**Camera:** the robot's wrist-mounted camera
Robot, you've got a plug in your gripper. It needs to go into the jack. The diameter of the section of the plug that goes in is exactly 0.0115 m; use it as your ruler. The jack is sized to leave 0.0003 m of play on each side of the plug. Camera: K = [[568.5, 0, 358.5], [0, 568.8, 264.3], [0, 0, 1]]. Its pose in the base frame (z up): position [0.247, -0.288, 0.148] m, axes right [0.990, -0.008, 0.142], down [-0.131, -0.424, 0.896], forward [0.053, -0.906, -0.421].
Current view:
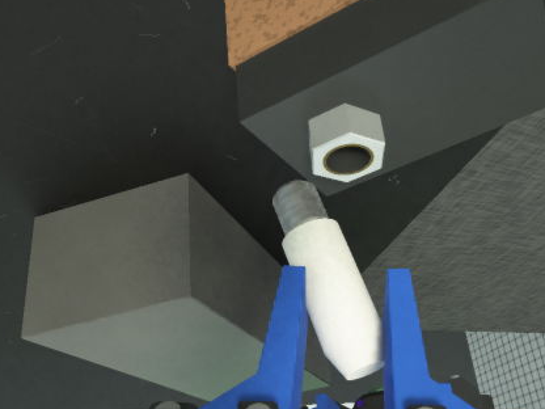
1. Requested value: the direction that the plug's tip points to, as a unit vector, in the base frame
[-0.24, 0.02, -0.97]
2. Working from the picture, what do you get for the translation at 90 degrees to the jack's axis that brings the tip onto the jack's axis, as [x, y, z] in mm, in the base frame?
[15.7, -4.0, 0.0]
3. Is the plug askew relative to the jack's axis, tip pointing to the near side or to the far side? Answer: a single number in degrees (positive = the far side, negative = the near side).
-1.4
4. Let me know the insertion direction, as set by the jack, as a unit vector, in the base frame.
[0.00, 0.00, -1.00]
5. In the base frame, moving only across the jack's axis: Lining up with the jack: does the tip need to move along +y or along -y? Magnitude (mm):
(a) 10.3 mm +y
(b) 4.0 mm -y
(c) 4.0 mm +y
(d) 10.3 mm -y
b
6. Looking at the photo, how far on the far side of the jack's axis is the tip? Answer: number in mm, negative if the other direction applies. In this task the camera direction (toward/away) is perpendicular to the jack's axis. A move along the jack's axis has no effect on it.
-4.2
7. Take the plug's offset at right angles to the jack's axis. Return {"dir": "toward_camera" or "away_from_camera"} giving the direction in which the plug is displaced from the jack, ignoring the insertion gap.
{"dir": "toward_camera"}
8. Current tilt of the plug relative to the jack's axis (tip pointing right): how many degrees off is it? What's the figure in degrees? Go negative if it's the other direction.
-13.8
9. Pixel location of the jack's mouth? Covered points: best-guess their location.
[348, 160]
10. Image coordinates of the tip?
[291, 190]
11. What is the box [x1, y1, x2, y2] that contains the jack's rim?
[326, 145, 370, 173]
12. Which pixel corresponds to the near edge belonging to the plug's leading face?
[290, 181]
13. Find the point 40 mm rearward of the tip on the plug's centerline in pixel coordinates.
[350, 330]
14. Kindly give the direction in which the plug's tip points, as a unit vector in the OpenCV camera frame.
[-0.37, -0.85, 0.38]
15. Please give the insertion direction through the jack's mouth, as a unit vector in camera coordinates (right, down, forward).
[-0.14, -0.90, 0.42]
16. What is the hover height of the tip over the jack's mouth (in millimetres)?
9.9 mm
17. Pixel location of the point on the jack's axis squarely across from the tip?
[353, 191]
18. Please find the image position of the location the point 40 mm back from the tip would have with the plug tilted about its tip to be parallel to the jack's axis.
[308, 340]
